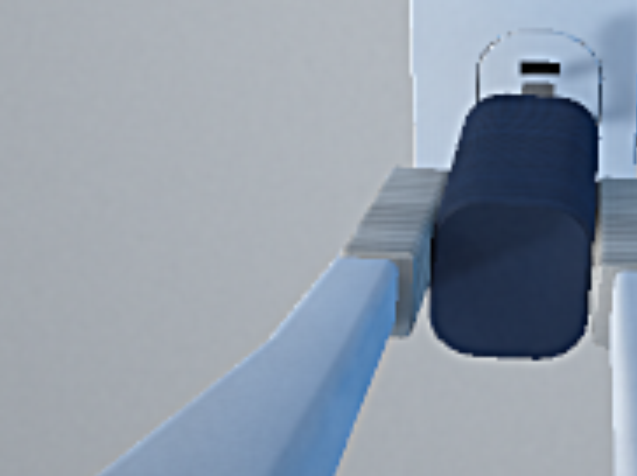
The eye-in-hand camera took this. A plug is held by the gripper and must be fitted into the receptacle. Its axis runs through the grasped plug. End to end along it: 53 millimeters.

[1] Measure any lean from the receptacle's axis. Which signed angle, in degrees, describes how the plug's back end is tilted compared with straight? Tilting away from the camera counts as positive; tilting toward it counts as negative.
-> -11°

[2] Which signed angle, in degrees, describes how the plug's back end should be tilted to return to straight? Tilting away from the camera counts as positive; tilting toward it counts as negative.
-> +11°

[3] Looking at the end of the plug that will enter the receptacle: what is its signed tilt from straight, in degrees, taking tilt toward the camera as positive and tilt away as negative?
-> -11°

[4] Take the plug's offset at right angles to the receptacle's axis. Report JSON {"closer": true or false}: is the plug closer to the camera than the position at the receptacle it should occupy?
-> {"closer": false}
